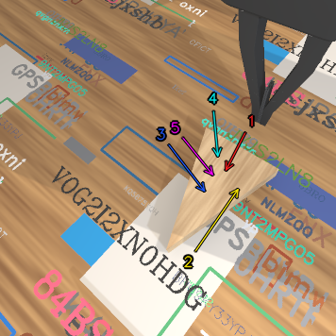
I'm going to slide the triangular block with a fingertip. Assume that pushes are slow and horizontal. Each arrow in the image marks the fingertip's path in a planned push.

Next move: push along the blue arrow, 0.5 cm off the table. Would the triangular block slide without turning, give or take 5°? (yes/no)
no
